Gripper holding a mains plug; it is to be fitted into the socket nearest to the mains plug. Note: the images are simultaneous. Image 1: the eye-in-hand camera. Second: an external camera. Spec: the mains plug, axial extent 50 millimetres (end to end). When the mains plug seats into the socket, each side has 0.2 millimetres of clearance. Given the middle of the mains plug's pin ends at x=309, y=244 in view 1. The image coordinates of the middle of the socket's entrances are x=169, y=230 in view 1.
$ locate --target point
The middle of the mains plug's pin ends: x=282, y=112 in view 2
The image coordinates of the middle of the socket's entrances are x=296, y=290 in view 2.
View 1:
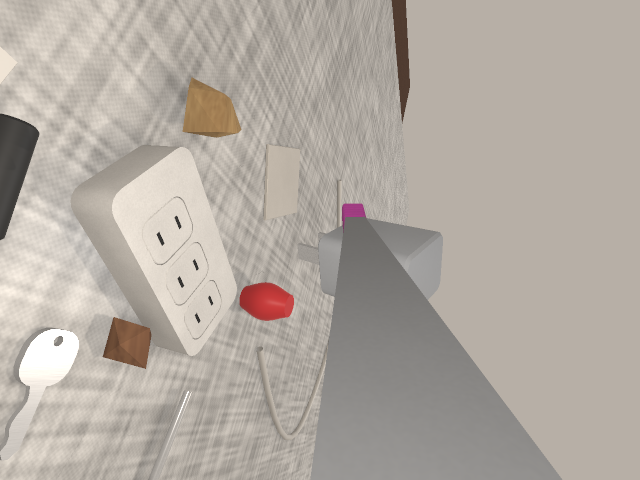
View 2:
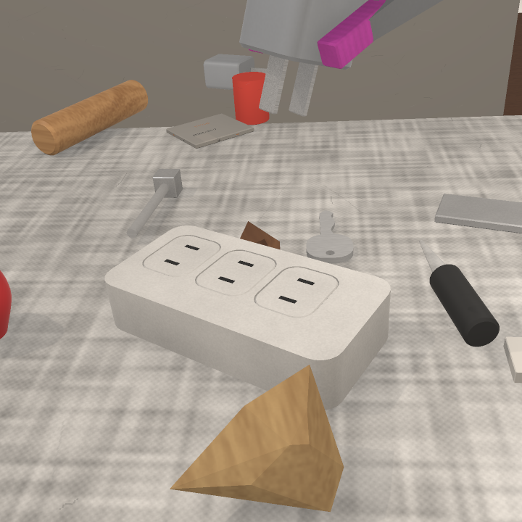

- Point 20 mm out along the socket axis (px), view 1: x=206, y=236
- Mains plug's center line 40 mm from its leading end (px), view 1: x=399, y=269
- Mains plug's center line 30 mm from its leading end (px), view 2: x=306, y=5
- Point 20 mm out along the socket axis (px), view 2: x=295, y=242
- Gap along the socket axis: 66.3 mm
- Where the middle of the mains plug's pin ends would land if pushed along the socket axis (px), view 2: x=291, y=295
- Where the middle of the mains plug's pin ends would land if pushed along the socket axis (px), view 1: x=174, y=225
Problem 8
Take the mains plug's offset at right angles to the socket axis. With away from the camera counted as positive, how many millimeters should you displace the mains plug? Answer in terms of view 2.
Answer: 3.3 mm
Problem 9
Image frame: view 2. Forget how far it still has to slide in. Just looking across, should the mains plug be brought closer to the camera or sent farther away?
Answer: farther away
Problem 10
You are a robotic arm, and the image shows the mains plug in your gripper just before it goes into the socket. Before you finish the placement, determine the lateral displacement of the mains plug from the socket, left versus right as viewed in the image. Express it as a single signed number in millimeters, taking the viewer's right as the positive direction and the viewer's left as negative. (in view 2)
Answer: -2.1 mm
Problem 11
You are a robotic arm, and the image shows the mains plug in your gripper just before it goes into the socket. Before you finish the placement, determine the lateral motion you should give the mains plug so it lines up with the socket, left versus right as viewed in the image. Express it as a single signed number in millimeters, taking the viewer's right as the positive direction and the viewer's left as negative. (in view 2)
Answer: +2.1 mm
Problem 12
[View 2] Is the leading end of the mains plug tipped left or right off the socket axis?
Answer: Left
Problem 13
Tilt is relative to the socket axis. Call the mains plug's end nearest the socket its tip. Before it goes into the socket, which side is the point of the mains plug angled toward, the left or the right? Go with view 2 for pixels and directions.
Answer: It's angled toward the left.
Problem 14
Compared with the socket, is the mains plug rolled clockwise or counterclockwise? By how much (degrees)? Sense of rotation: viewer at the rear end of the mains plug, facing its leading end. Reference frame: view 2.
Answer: Clockwise, 15°
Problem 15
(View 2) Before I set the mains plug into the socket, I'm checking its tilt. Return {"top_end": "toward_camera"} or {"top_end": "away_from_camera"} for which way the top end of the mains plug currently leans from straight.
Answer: {"top_end": "away_from_camera"}
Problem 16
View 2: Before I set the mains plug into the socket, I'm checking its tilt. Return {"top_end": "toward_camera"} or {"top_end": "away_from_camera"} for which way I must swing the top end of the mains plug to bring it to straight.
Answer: {"top_end": "toward_camera"}
